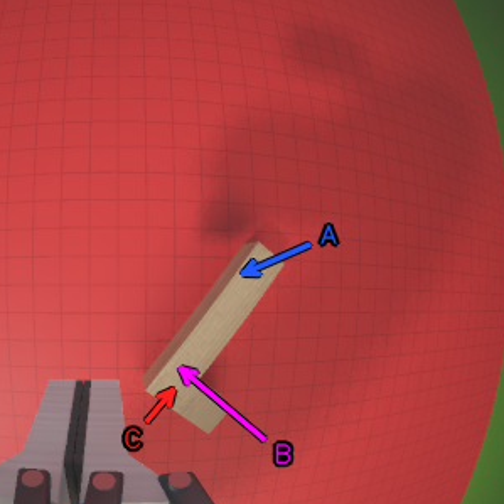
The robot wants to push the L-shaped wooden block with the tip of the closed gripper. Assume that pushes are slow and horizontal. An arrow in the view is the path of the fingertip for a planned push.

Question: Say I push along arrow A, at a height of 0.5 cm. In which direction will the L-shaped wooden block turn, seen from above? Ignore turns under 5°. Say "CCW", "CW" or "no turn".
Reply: CCW

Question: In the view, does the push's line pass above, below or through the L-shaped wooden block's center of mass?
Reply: Above it

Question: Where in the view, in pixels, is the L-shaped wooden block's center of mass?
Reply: [209, 340]

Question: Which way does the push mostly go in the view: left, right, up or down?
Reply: left

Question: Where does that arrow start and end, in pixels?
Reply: From [308, 245] to [244, 273]
